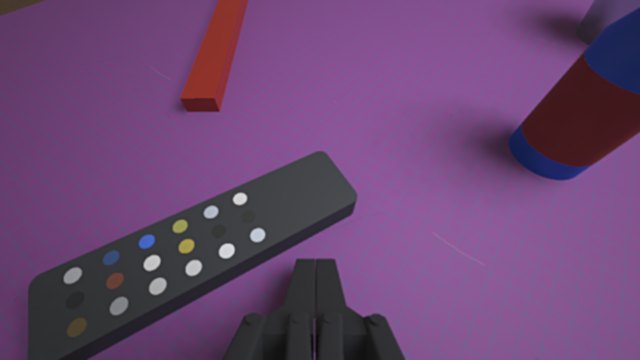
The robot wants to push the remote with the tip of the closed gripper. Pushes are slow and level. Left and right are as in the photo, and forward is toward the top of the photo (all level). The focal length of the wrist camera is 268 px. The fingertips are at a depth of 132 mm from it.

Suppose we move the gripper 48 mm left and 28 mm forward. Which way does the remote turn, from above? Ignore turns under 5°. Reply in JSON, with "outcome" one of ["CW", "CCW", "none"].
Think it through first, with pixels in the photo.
The push goes from (315, 268) to (228, 215).
In the photo, it goes mostly left.
The center of mass is at (216, 240).
The push's line passes above the center of mass.
Pushing left, above the center of mass, turns it counterclockwise.
Answer: {"outcome": "CCW"}
